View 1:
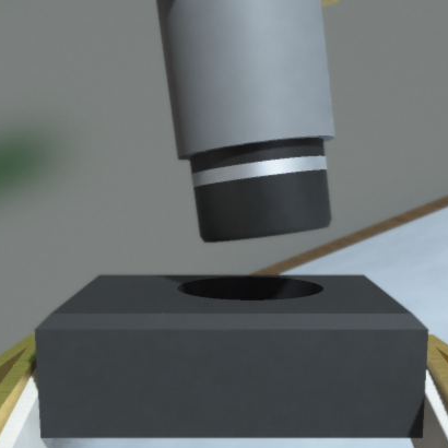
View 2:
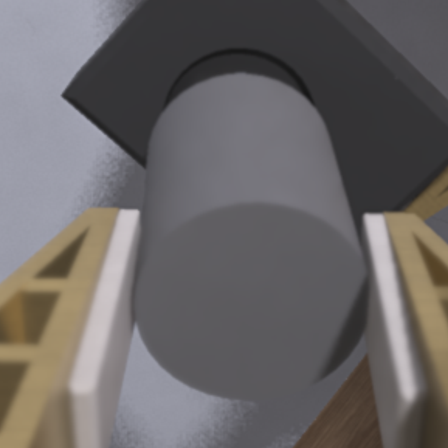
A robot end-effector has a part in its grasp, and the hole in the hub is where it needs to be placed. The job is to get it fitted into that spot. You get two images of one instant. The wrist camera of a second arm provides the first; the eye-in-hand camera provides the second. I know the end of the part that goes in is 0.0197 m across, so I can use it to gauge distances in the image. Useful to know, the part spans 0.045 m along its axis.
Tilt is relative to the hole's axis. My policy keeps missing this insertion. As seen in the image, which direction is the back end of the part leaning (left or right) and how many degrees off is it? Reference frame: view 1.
Left, 7 degrees

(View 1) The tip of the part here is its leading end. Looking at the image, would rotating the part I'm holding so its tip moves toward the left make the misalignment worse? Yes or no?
No

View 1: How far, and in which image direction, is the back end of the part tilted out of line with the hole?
7° to the left

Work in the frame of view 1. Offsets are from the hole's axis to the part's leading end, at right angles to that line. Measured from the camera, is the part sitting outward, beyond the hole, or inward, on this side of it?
Inward

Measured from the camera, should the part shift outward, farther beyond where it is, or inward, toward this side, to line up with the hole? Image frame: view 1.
Outward

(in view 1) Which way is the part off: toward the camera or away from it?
Toward the camera, 1.9 mm.

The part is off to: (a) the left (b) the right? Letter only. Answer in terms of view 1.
b

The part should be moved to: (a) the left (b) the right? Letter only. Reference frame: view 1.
a

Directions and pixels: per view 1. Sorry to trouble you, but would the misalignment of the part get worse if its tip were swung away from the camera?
No

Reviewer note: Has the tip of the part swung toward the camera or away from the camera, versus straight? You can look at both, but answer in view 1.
The tip has swung 3° toward the camera.

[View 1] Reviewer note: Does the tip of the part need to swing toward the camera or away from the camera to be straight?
The tip needs to swing 3° away from the camera.
